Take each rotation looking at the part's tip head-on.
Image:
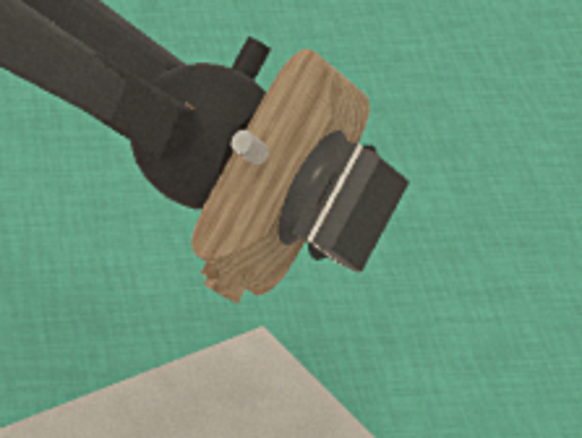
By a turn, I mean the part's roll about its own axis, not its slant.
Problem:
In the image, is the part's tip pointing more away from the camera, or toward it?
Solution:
toward
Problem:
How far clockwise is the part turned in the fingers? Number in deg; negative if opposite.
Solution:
17
